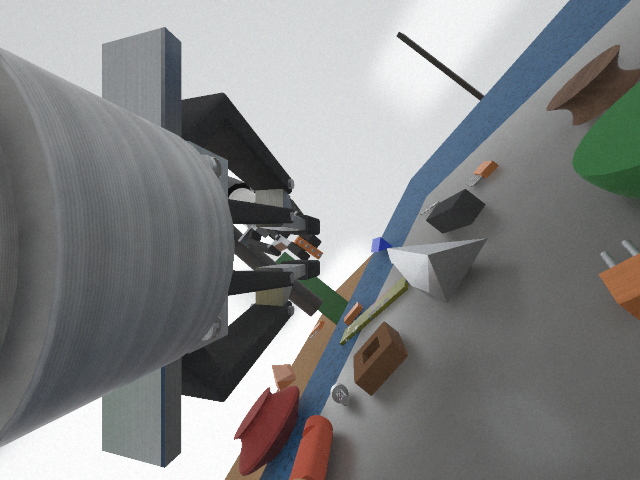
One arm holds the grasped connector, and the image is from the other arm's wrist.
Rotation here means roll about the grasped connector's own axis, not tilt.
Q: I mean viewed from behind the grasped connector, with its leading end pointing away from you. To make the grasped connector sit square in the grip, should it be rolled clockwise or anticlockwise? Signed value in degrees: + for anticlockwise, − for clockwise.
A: 4
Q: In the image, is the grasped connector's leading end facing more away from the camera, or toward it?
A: Toward
